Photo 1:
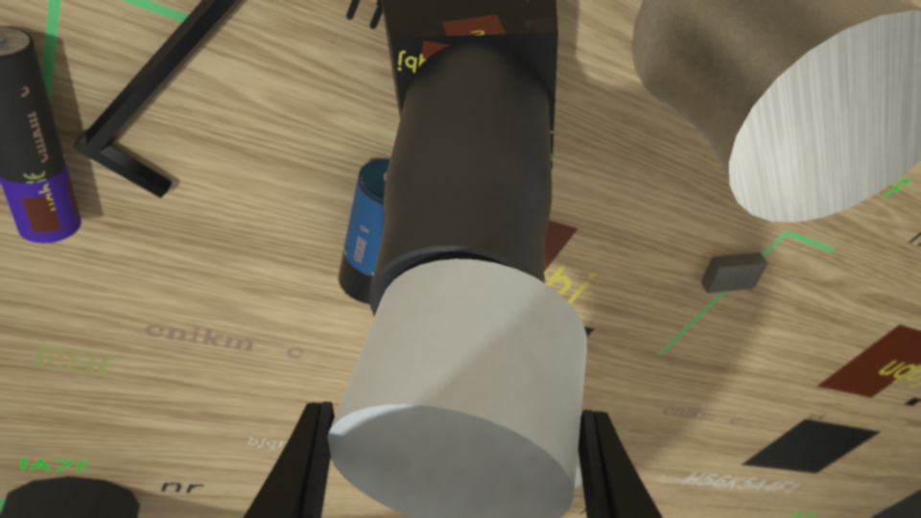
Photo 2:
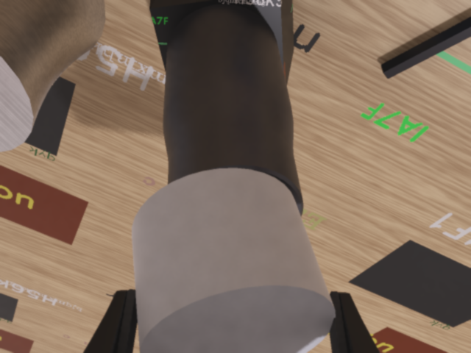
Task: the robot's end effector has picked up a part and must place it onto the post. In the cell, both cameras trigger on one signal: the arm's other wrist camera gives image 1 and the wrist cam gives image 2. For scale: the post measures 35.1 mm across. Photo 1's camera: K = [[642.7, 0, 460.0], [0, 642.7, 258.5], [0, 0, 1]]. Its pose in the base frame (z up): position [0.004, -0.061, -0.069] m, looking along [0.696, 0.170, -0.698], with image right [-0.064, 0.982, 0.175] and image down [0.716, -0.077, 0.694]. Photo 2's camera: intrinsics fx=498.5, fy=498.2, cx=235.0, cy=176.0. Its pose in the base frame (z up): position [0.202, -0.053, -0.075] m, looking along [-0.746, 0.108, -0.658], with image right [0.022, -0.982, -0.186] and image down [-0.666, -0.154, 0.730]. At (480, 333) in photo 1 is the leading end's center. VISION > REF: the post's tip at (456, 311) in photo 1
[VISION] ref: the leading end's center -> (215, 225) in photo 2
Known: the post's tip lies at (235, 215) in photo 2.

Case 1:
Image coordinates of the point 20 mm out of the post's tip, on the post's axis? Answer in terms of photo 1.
(447, 398)

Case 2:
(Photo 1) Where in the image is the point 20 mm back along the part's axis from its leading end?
(459, 422)

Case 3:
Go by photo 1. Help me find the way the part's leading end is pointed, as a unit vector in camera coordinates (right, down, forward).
[0.21, -0.69, 0.69]

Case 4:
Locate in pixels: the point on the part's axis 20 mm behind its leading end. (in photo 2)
(231, 296)

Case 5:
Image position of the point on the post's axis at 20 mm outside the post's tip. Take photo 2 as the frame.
(241, 283)

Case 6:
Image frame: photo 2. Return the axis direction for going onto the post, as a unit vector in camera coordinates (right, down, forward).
[-0.06, -0.72, 0.69]

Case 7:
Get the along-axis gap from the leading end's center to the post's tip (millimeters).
4.0 mm

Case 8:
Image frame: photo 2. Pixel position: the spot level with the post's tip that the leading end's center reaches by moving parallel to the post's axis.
(215, 213)

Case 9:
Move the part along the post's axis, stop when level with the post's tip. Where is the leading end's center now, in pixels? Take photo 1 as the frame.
(481, 317)

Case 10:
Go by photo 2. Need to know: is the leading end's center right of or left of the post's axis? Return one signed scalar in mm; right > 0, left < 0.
-5.1

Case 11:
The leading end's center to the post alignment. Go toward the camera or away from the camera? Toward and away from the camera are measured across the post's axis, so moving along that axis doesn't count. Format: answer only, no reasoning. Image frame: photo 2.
away

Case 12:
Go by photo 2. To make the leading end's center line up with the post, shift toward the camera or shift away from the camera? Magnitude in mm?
away, 1.4 mm

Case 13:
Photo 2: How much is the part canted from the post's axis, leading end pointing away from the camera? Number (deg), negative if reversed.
-1

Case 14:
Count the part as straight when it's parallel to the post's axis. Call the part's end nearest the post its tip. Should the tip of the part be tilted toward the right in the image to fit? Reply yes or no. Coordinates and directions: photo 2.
yes

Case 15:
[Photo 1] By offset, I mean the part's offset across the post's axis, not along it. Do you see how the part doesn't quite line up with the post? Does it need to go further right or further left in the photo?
It needs to go further left.

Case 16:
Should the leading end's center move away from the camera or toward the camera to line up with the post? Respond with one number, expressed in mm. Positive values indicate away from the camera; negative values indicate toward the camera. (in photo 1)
-1.3
